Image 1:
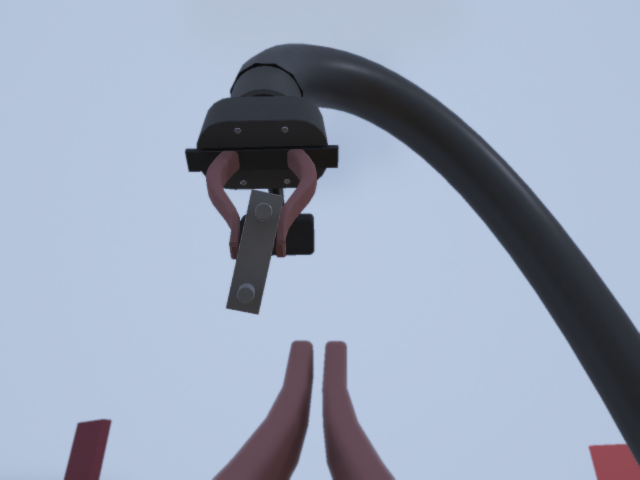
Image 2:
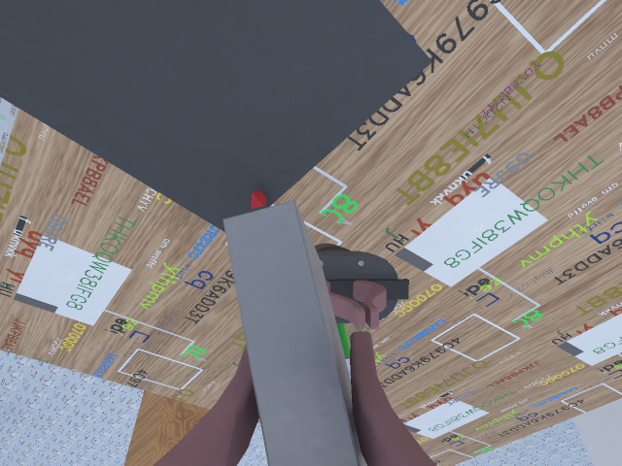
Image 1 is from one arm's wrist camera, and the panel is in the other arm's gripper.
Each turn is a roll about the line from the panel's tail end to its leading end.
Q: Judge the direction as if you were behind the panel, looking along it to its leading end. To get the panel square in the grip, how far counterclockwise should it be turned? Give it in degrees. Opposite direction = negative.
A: -14.4
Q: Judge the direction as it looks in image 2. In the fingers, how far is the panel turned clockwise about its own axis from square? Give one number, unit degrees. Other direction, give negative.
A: -14.4
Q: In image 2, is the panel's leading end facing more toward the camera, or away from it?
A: away
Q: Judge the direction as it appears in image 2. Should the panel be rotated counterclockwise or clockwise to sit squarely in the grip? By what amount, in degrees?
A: 14.4 degrees clockwise
